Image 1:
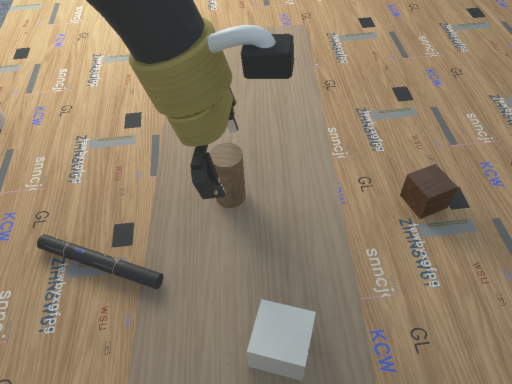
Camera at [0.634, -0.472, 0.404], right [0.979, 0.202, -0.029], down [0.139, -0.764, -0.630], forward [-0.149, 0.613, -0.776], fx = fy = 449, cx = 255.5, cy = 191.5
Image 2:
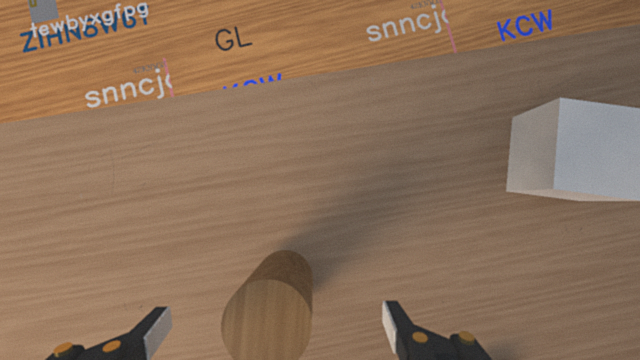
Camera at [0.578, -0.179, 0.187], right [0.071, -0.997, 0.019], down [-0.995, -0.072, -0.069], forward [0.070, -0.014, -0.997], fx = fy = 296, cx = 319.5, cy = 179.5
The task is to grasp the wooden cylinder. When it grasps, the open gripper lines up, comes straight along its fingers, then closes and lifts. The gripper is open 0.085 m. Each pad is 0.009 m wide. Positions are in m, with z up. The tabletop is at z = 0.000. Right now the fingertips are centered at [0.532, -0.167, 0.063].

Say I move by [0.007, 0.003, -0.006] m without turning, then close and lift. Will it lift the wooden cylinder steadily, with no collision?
Yes
